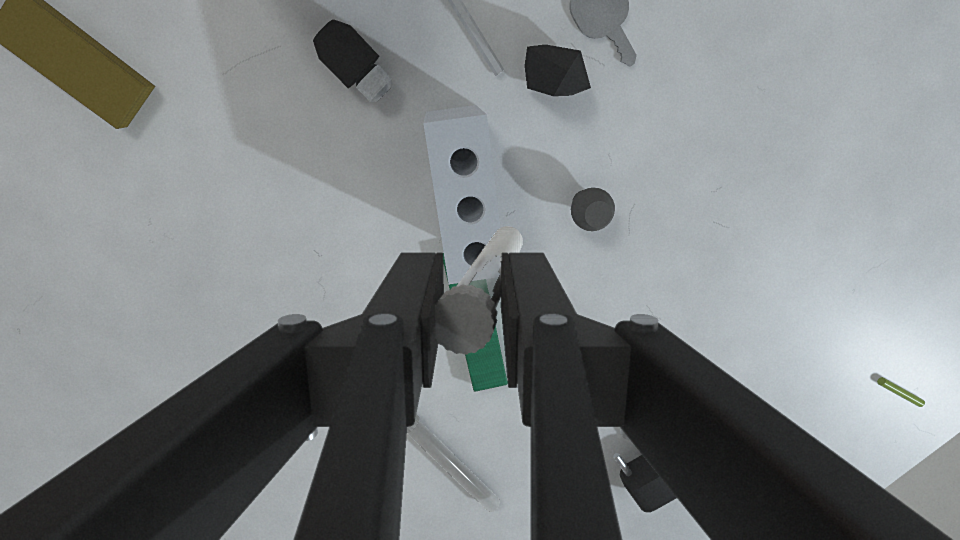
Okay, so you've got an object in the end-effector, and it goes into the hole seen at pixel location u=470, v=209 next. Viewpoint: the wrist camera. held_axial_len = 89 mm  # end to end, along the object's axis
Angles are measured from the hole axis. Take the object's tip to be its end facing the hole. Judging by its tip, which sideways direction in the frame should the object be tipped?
Left
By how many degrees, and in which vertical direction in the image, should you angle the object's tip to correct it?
5.1° up
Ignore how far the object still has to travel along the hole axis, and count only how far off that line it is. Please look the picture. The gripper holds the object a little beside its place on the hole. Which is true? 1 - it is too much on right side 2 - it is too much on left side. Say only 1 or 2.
1
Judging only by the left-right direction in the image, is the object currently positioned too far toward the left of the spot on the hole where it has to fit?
No
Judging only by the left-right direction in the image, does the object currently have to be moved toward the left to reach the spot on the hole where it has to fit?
Yes
